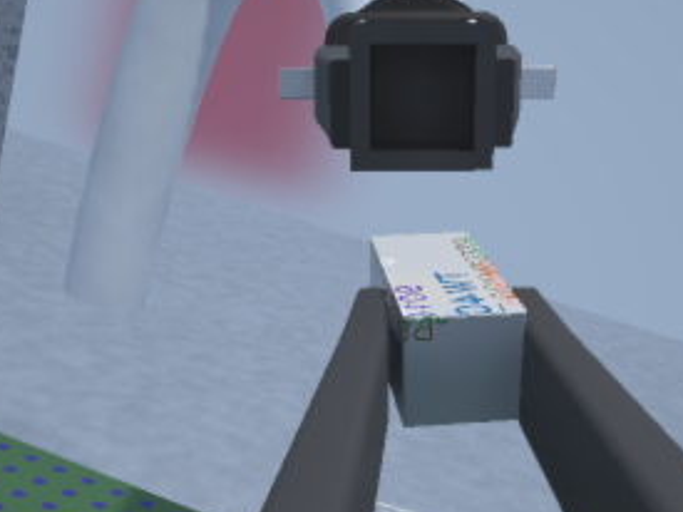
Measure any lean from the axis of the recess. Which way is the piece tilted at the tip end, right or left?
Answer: Left
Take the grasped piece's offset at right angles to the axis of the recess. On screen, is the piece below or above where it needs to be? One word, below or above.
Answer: below
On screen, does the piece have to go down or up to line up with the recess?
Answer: Up
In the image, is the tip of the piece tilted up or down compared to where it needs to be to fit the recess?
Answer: up
